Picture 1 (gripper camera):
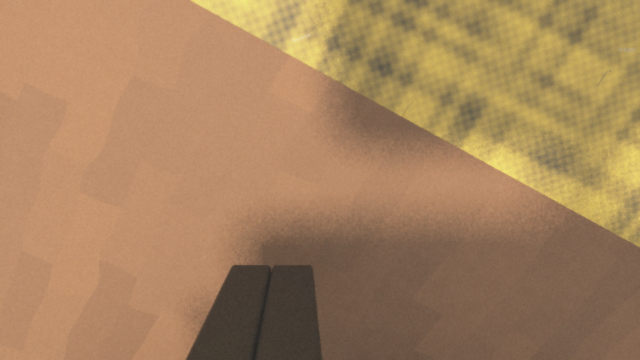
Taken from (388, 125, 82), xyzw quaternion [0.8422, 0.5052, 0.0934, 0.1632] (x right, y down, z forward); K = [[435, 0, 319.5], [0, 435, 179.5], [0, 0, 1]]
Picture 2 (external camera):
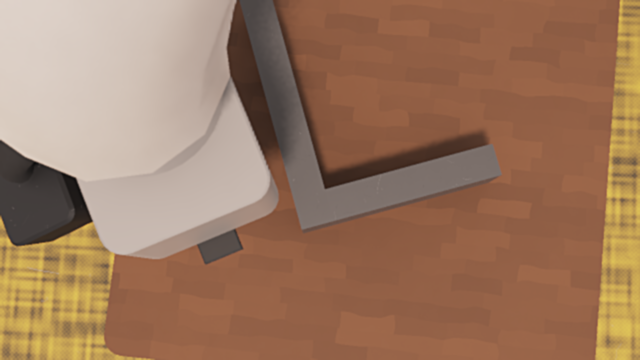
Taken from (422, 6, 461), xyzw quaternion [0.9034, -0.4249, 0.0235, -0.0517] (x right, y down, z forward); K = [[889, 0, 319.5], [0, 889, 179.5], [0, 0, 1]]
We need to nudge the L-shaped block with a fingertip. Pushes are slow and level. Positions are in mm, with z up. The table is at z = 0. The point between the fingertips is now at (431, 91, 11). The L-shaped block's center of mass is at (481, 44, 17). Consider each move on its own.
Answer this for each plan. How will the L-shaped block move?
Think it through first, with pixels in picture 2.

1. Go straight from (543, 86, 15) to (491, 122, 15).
Center of mass: (337, 143)
Path: (350, 2) to (233, 33)
Looking along the push, its line passes 70 mm right of the center of mass.
Pushing on the right turns it counterclockwise.
Answer: It slides, and turns counterclockwise by about 20° (seen from above).

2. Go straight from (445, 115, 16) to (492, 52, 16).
Center of mass: (337, 143)
Path: (184, 109) to (339, 117)
Looking along the push, its line passes 14 mm left of the center of mass.
Pushing on the left turns it clockwise.
Answer: It slides, and turns clockwise by about 15° (seen from above).

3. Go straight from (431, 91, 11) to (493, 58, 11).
Center of mass: (337, 143)
Path: (205, 161) to (331, 109)
Looking along the push, its line passes 19 mm left of the center of mass.
Pushing on the left turns it clockwise.
Answer: It slides, and turns clockwise by about 15° (seen from above).

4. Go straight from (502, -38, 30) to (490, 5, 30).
Center of mass: (337, 143)
Path: (497, 213) to (412, 175)
Looking along the push, its line passes 1 mm left of the center of mass.
The fingertip meets that side 51° from head-on, so it slides along it, and the force ends up right of the center of mass.
That turns it counterclockwise.
Answer: It slides, and turns counterclockwise by about 10° (seen from above).

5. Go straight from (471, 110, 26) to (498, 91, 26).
Center of mass: (337, 143)
Path: (223, 73) to (286, 56)
Looking along the push, its line passes 48 mm left of the center of mass.
Pushing on the left turns it clockwise.
Answer: It slides, and turns clockwise by about 15° (seen from above).

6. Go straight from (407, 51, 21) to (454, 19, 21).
Center of mass: (337, 143)
Path: (230, 247) to (342, 216)
Looking along the push, its line passes 36 mm right of the center of mass.
Pushing on the right turns it counterclockwise.
Answer: It slides, and turns counterclockwise by about 20° (seen from above).
